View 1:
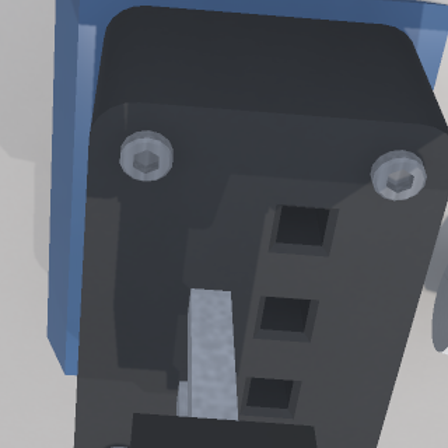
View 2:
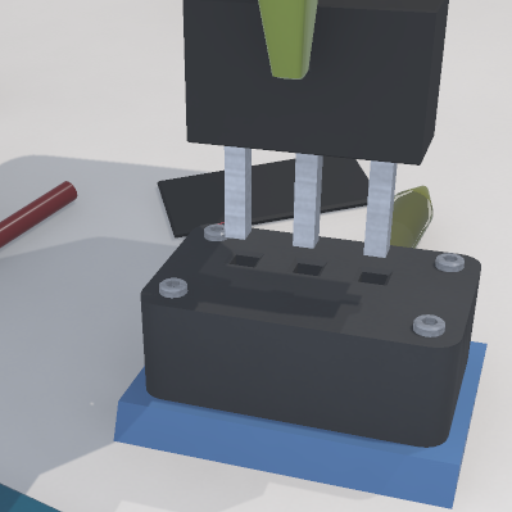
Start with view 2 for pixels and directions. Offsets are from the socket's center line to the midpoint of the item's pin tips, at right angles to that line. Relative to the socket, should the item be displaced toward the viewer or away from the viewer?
Away from the viewer
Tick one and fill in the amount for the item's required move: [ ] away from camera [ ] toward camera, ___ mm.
Away from camera, 9 mm
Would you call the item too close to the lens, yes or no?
Yes
